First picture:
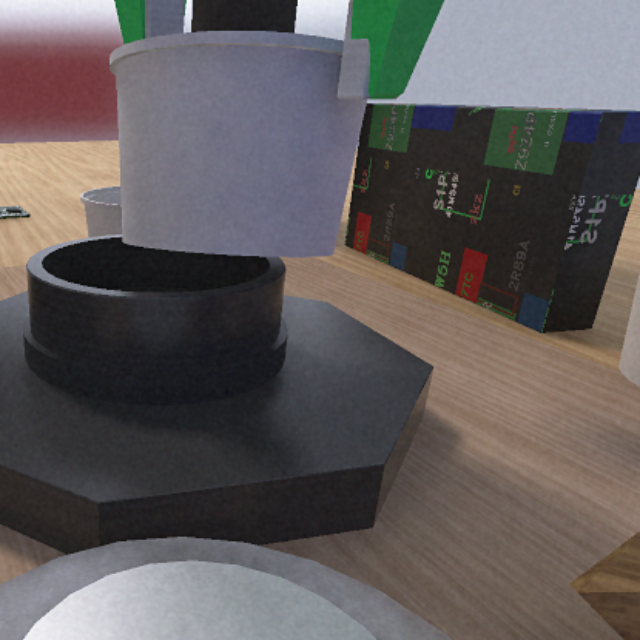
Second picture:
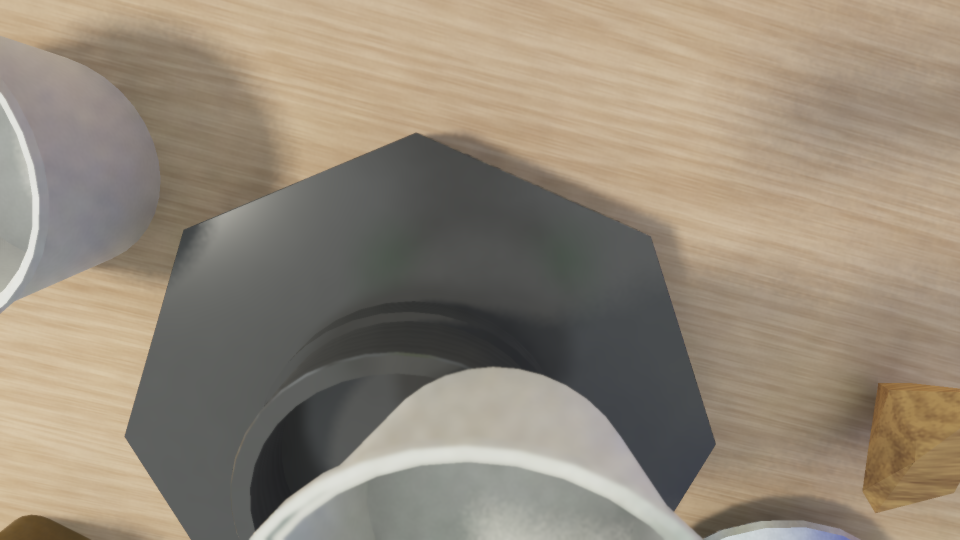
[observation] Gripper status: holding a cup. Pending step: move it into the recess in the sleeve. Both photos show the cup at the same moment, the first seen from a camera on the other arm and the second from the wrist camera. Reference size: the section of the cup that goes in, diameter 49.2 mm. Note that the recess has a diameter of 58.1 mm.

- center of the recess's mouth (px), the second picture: (401, 512)
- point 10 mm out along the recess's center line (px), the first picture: (155, 220)
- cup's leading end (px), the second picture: (498, 501)
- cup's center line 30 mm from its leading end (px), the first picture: (237, 111)
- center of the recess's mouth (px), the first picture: (155, 259)
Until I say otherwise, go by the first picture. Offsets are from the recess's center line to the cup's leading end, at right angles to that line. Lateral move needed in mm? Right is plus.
-17.3 mm
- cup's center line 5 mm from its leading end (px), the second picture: (496, 518)
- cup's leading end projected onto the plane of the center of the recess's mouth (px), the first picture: (224, 270)
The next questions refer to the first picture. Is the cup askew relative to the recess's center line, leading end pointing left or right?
left
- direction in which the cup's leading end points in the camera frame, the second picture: [0.09, -0.12, 0.99]
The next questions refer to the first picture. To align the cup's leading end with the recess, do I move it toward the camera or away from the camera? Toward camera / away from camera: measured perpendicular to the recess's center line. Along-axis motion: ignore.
away
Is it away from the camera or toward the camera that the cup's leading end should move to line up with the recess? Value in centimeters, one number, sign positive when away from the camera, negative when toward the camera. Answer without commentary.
+0.92
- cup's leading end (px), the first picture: (225, 246)
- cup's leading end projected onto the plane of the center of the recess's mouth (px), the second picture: (496, 480)
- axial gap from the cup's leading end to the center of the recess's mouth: 0.58 cm
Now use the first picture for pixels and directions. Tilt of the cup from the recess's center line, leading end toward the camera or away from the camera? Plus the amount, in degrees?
toward, 9°
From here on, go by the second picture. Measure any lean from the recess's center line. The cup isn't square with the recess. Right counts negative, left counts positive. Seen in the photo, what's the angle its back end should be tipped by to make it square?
-6°
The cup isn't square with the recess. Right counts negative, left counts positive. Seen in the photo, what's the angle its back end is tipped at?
6°
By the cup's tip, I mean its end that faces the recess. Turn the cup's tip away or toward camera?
toward
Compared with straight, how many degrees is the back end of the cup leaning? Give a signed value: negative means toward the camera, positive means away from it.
-7°
